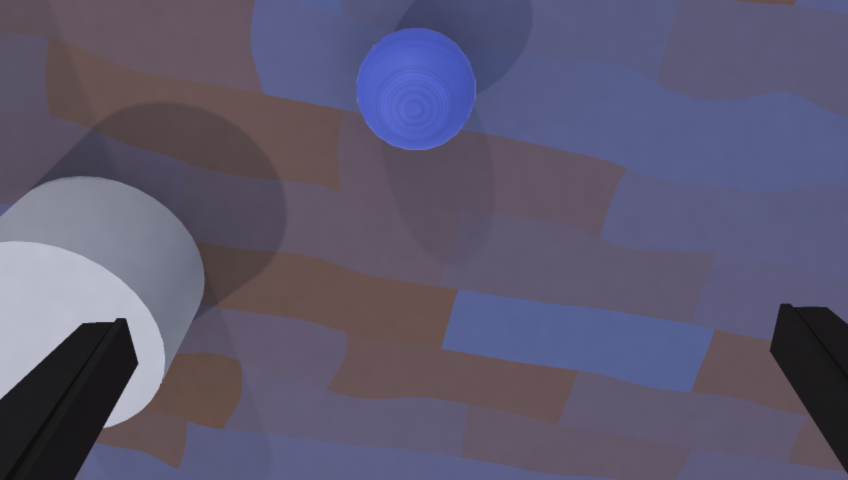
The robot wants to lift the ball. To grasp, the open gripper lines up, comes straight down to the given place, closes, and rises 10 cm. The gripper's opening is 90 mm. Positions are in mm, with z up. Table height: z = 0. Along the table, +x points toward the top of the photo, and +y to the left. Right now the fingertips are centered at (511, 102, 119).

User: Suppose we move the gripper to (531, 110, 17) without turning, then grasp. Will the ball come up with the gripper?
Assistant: No

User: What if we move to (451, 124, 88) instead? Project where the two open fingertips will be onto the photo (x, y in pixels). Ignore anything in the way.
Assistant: (135, 475) and (549, 469)

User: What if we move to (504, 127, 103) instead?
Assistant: (27, 312) and (570, 299)

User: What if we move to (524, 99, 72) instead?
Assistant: (224, 134) and (707, 119)
